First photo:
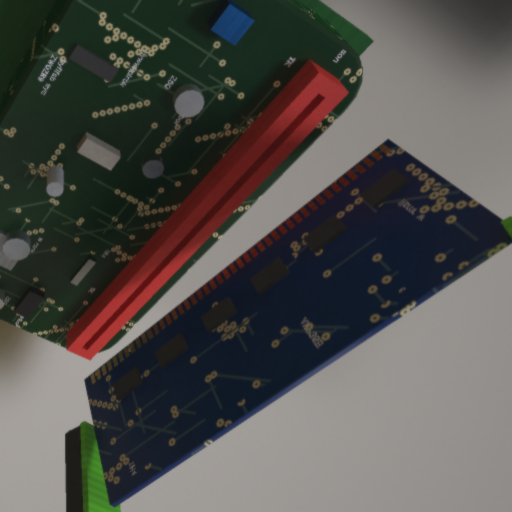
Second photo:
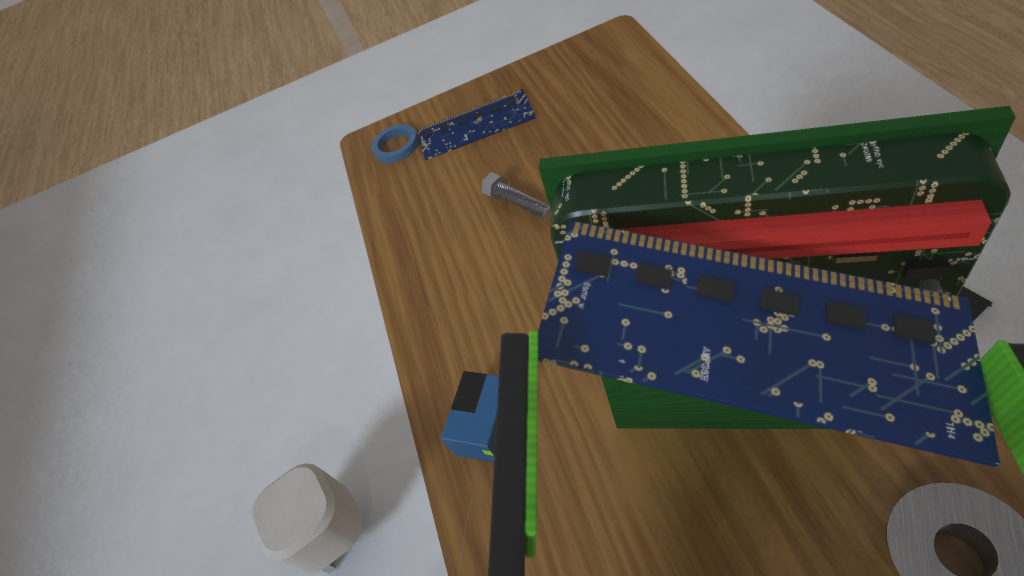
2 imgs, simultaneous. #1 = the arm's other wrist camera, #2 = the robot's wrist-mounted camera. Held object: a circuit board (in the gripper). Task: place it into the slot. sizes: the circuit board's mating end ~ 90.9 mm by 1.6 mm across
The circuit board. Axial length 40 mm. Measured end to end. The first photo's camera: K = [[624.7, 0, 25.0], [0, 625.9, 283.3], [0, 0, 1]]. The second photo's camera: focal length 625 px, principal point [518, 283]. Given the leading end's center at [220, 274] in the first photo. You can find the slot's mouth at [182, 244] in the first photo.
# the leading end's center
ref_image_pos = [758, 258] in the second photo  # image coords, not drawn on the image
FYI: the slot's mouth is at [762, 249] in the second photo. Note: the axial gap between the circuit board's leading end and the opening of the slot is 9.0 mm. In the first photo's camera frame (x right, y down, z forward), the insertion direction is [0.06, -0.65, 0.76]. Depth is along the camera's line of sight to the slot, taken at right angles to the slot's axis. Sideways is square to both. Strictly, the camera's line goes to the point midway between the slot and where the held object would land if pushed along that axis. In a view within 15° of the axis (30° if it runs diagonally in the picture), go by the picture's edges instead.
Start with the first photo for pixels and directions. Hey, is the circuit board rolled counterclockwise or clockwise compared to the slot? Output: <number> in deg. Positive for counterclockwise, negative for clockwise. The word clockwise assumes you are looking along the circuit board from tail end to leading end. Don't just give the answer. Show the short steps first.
Across its leading end, its midline runs from [92, 375] to [380, 148]
Matched to the slot, that would run from [120, 390] to [351, 121]
So it's rolled about 14° clockwise
So: -14
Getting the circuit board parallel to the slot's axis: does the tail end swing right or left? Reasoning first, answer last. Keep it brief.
Leading end at [220, 274]
30 mm back along its center line: [267, 356]
If it were straight, that would be at [246, 367]
The difference has a component of 23.0 px right
At about 5.14 px/mm, that's 23.0 / 5.14 = 4.5 mm
Its tail end leans asin(4.5 / 30) = 9° that way, so its leading end points left
So: left
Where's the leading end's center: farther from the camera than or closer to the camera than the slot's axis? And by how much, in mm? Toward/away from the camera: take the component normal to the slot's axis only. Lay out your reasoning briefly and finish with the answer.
The first photo: leading end at [220, 274], slot at [182, 244]
The second photo: leading end at [758, 258], slot at [762, 249]
Let g be the gap along the axis, d the offset away from the first photo's camera, and s the offset to the right in the first photo
s ≈ 6.9 mm
In the first photo it looks 9.1 mm out along the axis: 0.62 g + 0.78 d - 0.03 s = 9.1
In the second photo it looks 2.1 mm out along the axis: 0.79 g - 0.41 d - 0.45 s = 2.1
Solving: g = 9.0 mm, d = 4.7 mm
So: farther, 4.7 mm
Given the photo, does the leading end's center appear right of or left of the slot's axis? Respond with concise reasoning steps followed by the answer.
Leading end at [220, 274], slot at [182, 244]
Gap along the axis ≈ 9.0 mm
Pushed straight in, it lands at [213, 251]
Its miss has a component of 28.3 px right
Scale that way ≈ 4.11 px/mm
Offset = 28.3 / 4.11 = 6.9 mm
So: right
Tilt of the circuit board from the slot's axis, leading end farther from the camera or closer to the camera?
farther
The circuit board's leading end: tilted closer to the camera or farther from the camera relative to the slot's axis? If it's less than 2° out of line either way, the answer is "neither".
farther
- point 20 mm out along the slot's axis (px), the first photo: [194, 297]
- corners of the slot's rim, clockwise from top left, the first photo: [311, 100], [318, 105], [90, 346], [85, 344]
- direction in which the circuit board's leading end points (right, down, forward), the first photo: [-0.07, -0.57, 0.82]
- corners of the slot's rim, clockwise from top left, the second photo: [590, 258], [961, 233], [958, 238], [591, 263]
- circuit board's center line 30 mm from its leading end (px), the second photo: [753, 367]
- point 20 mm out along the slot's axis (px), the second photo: [772, 315]
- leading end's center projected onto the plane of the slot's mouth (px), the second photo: [754, 229]
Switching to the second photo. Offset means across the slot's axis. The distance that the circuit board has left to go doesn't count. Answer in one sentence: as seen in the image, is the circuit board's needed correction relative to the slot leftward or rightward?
Its needed correction is rightward.
